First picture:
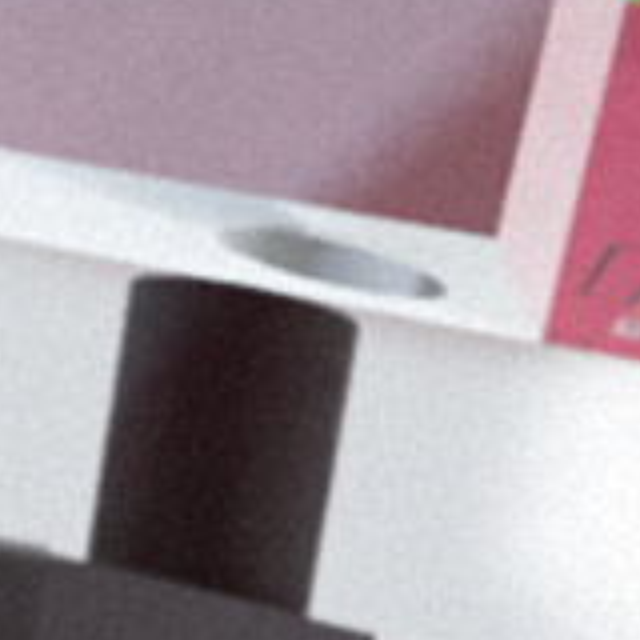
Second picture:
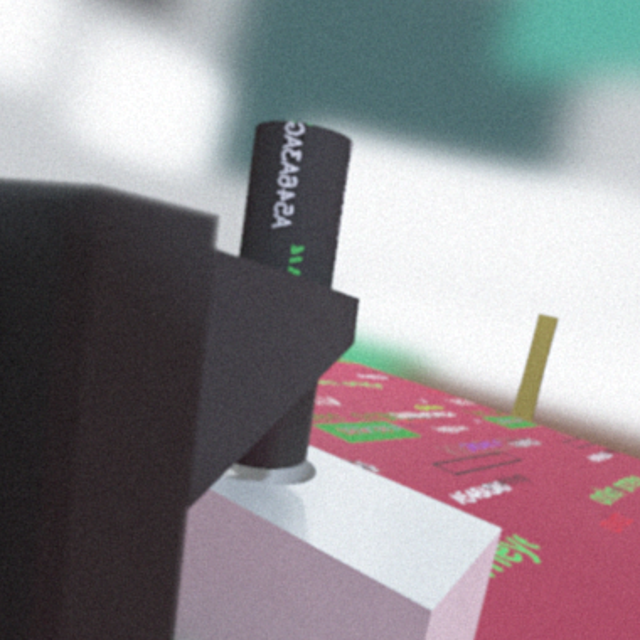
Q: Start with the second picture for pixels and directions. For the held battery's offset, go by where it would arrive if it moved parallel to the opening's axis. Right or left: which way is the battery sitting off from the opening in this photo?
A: left
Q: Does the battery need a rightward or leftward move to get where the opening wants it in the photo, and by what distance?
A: Rightward, 2.8 mm
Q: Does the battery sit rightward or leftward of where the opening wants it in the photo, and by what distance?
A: Leftward, 2.8 mm
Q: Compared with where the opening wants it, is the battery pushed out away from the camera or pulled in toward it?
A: Pulled in
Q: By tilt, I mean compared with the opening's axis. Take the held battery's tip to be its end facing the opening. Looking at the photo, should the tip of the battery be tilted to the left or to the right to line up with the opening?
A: To the left.
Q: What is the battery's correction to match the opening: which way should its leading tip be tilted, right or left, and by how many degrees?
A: Left, 3 degrees
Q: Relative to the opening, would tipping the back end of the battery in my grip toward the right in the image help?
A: Yes
